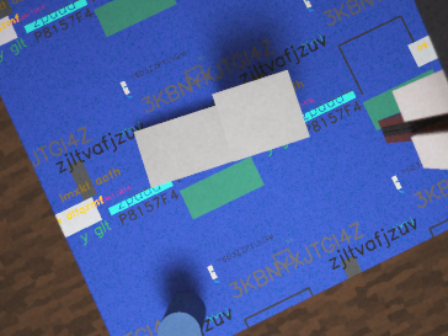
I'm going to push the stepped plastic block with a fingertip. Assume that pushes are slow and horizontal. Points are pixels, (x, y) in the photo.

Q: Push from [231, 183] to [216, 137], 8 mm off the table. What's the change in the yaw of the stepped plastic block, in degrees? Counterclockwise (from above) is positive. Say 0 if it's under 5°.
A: -36
